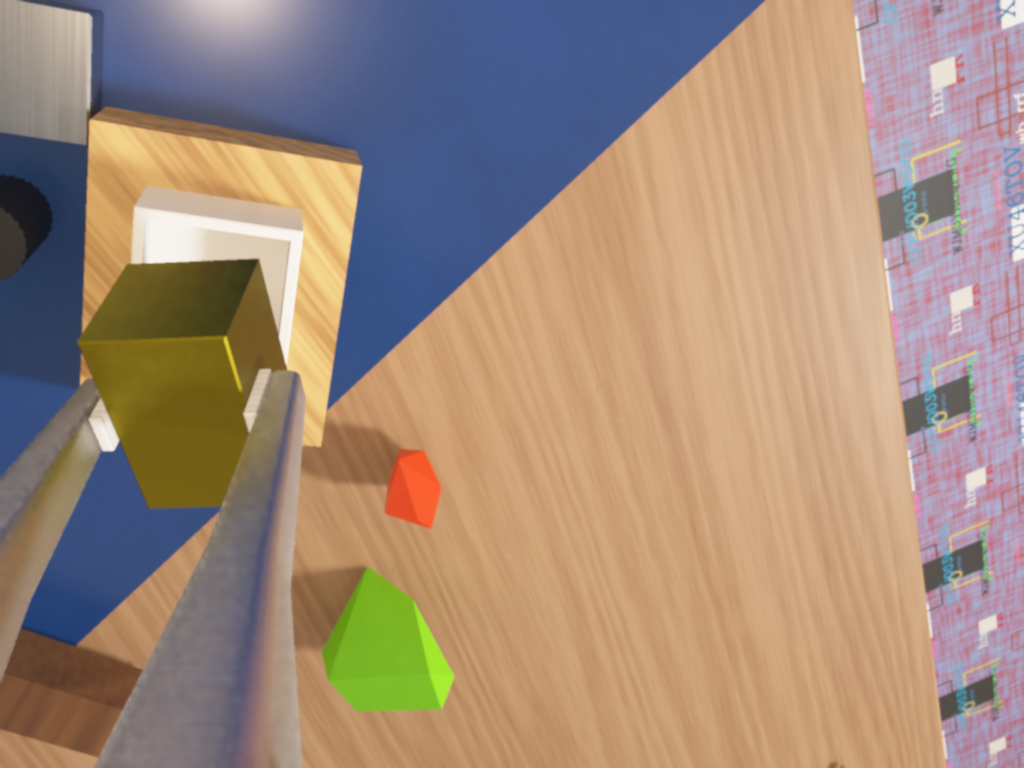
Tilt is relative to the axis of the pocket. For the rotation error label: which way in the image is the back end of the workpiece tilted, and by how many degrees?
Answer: Left, 8°
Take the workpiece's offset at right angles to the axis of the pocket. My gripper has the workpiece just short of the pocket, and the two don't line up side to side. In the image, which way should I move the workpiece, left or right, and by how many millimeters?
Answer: Left, 2.6 mm
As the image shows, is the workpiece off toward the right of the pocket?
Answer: Yes
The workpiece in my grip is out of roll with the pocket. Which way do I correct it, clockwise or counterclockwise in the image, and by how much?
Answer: Clockwise, by 17°.
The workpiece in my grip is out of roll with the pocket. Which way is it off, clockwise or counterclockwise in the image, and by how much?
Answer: Counterclockwise, by 17°.
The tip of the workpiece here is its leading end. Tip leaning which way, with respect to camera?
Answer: Toward the camera.
